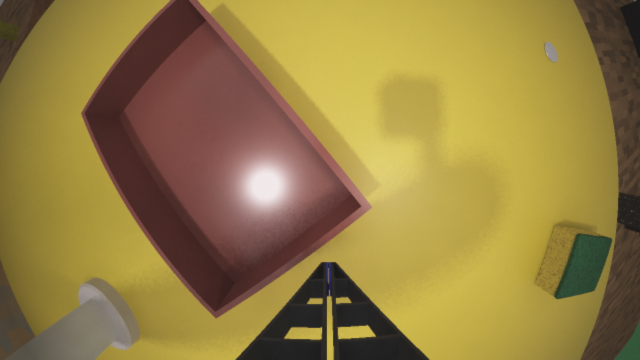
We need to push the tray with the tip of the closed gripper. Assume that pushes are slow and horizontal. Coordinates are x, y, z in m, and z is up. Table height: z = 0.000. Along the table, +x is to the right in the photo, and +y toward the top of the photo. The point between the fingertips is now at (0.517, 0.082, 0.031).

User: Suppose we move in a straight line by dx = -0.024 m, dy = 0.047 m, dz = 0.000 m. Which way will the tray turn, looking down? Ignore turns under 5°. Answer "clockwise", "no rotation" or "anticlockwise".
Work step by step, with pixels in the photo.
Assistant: The push goes from (328, 269) to (284, 189).
In the photo, it goes mostly up.
The center of mass is at (203, 147). Projected to the push's height, it's at (190, 147).
The push's line passes right of the center of mass.
Pushing up, right of the center of mass, turns it counterclockwise.
Answer: anticlockwise
